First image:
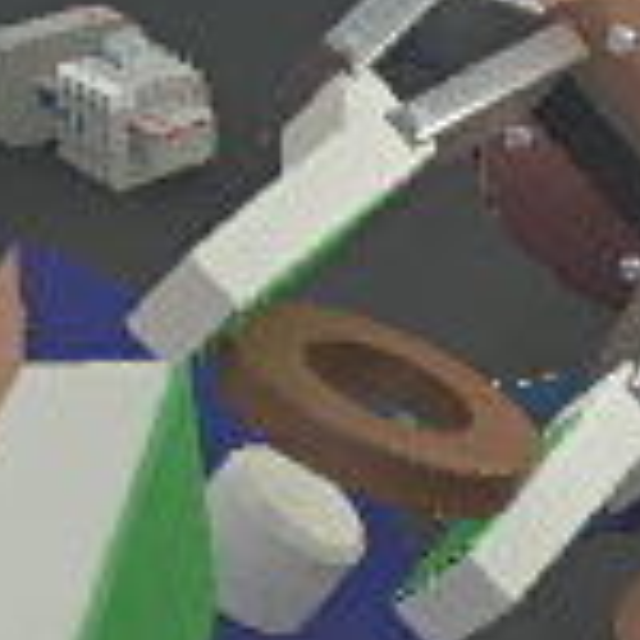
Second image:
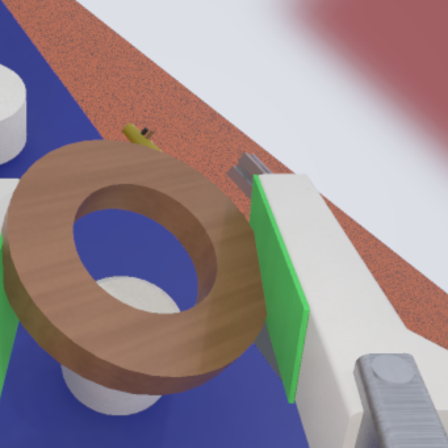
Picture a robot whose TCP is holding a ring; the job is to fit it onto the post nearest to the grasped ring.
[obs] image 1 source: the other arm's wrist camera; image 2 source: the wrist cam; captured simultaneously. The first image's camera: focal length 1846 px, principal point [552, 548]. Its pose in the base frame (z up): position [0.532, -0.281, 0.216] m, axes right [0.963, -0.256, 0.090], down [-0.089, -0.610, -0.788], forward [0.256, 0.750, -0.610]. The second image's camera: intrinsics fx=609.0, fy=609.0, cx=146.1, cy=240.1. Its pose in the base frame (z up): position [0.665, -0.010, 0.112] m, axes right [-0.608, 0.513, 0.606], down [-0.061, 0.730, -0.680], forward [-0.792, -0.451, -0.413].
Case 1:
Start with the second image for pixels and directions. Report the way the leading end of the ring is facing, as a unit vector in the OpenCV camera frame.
[-0.38, 0.57, 0.73]

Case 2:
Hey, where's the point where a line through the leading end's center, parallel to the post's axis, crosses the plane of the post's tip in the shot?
[122, 311]

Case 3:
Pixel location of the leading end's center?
[131, 268]

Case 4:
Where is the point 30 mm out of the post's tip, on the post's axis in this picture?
[147, 234]

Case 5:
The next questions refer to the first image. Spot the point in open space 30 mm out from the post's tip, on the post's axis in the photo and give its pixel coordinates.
[424, 353]

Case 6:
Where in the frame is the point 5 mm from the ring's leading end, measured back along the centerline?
[381, 400]

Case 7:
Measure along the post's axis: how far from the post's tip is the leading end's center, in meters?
0.0162 m

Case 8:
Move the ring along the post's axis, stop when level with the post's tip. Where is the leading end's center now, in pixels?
[304, 505]

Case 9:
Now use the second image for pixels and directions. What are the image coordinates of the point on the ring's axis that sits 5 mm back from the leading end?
[142, 253]

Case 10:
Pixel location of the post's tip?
[126, 323]

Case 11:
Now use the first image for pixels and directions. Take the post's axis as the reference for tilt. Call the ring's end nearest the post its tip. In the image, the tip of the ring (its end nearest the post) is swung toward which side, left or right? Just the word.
right

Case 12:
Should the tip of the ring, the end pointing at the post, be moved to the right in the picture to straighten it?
No

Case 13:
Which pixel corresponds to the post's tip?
[304, 496]

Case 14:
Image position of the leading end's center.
[368, 428]

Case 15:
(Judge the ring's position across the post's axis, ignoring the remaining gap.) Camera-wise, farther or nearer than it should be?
Nearer

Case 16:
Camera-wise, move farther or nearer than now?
Farther
